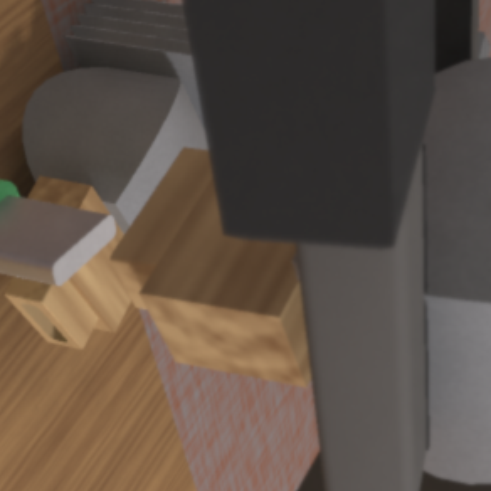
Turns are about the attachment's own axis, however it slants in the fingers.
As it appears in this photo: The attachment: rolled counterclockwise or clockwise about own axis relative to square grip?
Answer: counterclockwise
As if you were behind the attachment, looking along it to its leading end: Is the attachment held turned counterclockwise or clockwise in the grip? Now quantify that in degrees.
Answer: 10° counterclockwise
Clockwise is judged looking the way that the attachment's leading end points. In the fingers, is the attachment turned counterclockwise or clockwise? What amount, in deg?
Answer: 10° counterclockwise
